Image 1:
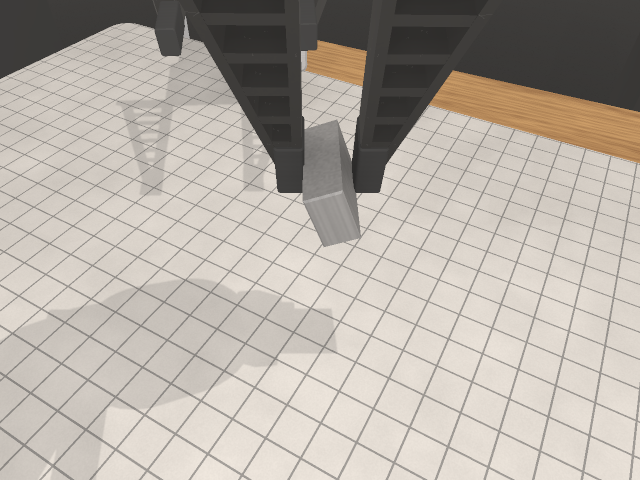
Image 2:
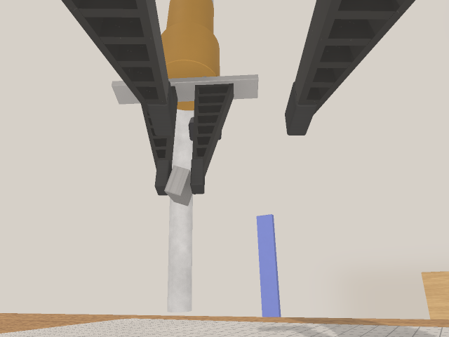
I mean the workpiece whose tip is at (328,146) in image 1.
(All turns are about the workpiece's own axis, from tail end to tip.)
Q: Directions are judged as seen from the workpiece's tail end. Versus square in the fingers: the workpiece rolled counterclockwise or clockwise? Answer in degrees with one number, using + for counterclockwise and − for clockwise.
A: 19
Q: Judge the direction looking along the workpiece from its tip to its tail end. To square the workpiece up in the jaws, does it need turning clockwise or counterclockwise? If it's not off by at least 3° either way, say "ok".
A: counterclockwise
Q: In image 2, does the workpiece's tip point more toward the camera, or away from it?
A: toward
